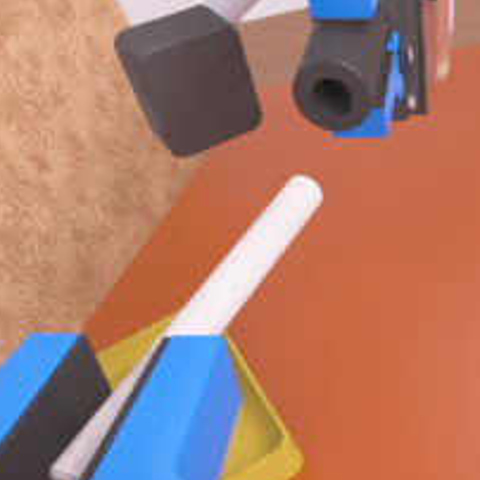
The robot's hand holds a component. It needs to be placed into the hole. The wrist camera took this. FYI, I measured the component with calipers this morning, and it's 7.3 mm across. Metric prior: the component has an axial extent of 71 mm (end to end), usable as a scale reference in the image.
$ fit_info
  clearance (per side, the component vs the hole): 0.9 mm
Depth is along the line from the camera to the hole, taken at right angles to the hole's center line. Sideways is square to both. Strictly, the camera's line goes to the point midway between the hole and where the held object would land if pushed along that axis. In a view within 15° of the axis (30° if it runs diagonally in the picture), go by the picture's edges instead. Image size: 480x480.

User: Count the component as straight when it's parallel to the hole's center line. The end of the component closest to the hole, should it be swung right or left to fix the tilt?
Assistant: It should be swung left.

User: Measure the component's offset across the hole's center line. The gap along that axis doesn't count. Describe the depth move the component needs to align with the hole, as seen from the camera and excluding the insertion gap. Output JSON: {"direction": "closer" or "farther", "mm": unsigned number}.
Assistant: {"direction": "closer", "mm": 7}
